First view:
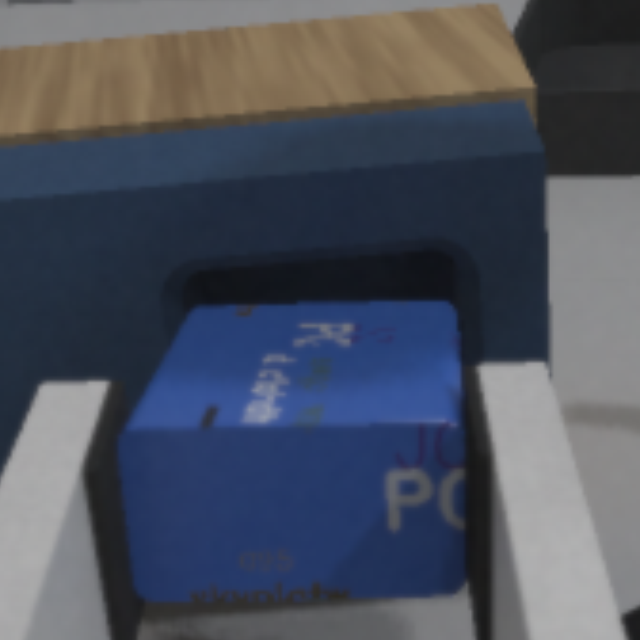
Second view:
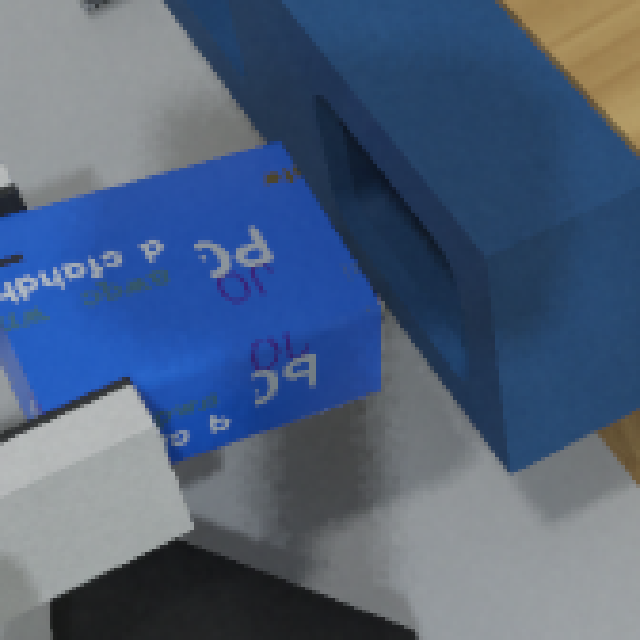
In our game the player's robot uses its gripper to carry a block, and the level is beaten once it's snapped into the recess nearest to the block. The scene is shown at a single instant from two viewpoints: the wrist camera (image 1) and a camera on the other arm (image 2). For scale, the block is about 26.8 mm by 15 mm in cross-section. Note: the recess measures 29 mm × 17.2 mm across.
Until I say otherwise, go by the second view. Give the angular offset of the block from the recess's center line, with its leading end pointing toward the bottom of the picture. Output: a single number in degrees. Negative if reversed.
+7
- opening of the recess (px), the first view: [326, 344]
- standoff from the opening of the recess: 7.6 mm
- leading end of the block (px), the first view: [324, 375]
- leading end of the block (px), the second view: [328, 266]

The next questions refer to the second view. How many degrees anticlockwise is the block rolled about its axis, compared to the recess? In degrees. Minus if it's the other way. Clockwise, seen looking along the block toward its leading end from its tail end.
-3
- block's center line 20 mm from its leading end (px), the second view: [147, 322]
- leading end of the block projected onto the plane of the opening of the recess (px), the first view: [325, 344]

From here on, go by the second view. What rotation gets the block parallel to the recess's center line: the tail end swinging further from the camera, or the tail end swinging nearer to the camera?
further
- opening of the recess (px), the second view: [391, 238]
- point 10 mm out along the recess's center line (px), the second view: [308, 275]
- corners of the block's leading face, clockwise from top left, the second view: [276, 134], [382, 304], [381, 398], [281, 232]
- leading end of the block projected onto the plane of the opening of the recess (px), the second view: [391, 238]

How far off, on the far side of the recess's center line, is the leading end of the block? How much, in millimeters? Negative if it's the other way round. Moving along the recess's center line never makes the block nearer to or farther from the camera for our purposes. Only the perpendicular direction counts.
+0.1
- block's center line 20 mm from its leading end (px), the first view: [308, 448]
